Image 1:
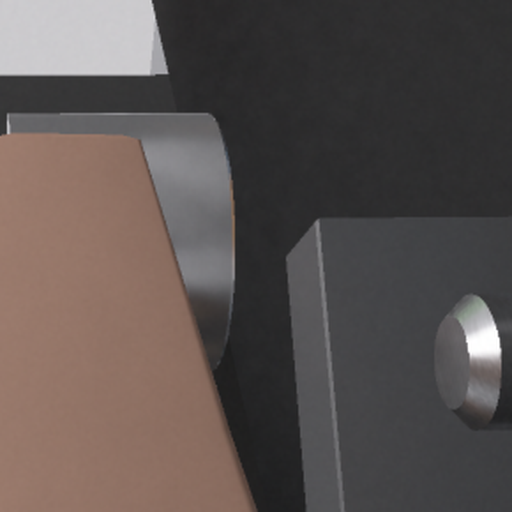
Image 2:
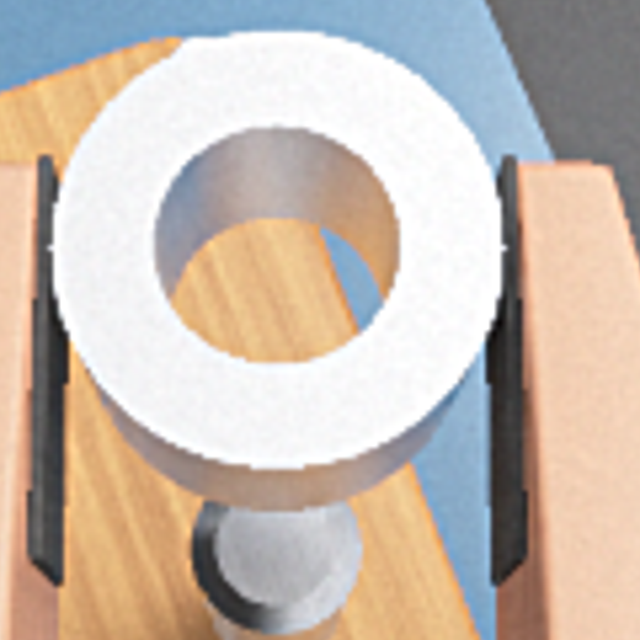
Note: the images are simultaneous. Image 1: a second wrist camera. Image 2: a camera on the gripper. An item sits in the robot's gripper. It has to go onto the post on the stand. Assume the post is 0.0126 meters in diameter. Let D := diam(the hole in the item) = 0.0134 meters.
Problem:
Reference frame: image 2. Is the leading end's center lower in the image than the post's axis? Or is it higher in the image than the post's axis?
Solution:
higher
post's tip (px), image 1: (451, 362)
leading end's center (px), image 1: (209, 243)
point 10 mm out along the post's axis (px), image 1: (344, 364)
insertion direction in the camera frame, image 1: [1.00, -0.01, 0.06]
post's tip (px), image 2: (275, 545)
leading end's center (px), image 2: (277, 320)
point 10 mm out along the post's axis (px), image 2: (275, 529)
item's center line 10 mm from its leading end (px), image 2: (277, 282)
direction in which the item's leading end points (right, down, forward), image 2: [0.00, 0.23, 0.97]
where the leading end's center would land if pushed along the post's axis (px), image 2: (277, 387)
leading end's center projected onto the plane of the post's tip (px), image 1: (438, 241)

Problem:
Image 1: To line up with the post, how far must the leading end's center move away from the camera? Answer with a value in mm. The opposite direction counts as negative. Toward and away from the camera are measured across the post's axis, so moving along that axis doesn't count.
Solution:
-2.5

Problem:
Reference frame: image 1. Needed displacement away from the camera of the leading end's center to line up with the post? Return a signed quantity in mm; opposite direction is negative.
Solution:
-2.5
